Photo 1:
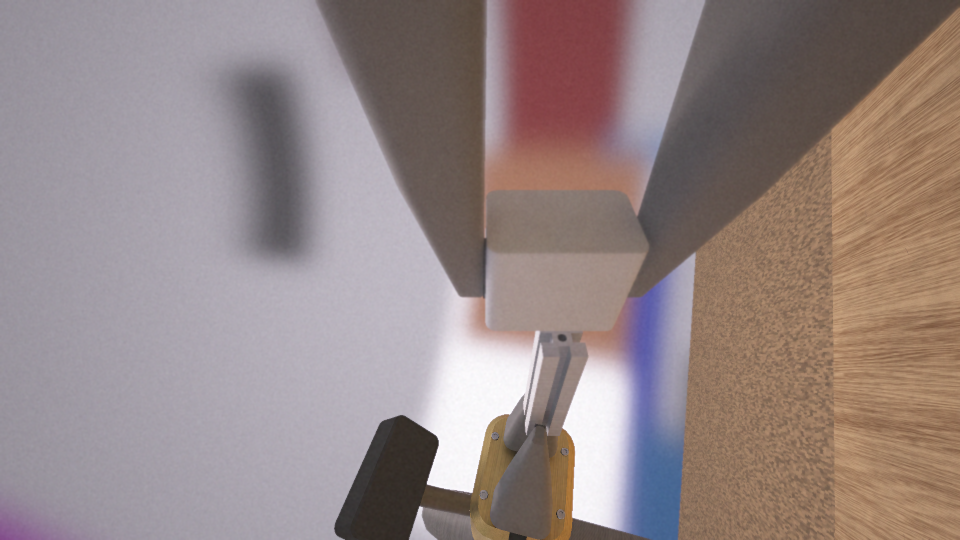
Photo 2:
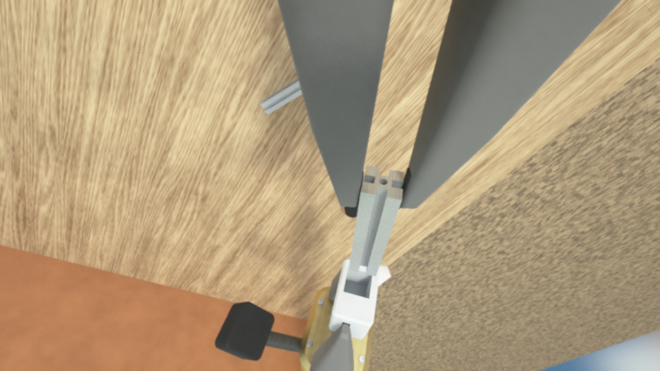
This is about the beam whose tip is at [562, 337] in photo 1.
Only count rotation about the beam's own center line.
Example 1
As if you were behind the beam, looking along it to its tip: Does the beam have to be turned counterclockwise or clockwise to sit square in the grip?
Counterclockwise
